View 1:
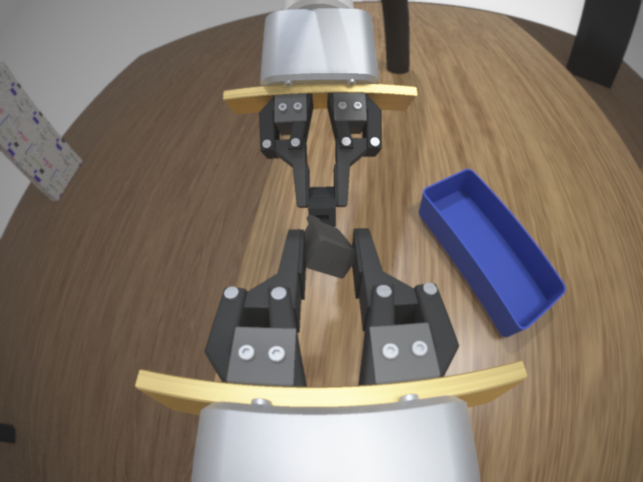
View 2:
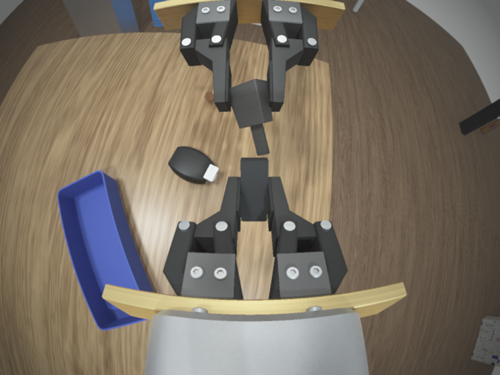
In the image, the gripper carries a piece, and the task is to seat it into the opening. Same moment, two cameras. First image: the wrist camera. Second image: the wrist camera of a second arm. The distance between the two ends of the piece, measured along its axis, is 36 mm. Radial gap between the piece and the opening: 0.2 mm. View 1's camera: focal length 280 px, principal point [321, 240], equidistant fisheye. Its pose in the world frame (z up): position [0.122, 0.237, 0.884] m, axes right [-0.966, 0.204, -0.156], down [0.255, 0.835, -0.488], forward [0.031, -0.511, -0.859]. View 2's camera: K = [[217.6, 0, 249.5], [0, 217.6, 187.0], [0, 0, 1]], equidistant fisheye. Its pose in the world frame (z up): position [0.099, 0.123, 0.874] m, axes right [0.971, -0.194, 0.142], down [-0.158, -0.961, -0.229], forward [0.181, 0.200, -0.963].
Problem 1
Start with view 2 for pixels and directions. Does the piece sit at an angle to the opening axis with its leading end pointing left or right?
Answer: right
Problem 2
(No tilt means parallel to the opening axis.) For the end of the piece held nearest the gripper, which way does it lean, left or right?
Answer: left
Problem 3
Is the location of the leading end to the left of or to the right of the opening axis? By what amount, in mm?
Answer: 4.6 mm right
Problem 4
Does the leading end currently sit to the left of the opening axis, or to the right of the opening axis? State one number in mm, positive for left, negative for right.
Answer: -4.6
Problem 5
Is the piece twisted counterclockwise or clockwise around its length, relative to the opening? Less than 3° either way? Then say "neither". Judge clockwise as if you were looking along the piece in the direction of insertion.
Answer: clockwise
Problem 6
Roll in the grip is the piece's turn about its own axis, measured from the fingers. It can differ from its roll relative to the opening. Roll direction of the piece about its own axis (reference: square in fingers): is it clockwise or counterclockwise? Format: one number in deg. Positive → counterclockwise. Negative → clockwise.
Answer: -31
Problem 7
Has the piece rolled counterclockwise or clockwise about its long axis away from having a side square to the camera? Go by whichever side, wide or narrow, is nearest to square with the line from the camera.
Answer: clockwise
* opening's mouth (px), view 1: [322, 217]
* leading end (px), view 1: [312, 218]
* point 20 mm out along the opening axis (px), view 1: [322, 238]
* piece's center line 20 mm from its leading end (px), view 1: [322, 239]
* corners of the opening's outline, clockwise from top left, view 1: [315, 215], [328, 214], [328, 220], [315, 220]
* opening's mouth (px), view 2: [254, 158]
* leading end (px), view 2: [263, 154]
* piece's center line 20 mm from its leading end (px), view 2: [254, 115]
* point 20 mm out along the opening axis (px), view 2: [254, 119]
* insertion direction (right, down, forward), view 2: [0.00, 0.96, 0.28]
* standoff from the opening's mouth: 2.3 mm
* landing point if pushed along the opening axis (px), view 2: [263, 159]
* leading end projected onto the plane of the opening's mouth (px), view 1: [312, 216]
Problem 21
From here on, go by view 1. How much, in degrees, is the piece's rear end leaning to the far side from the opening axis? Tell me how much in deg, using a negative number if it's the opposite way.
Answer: 1
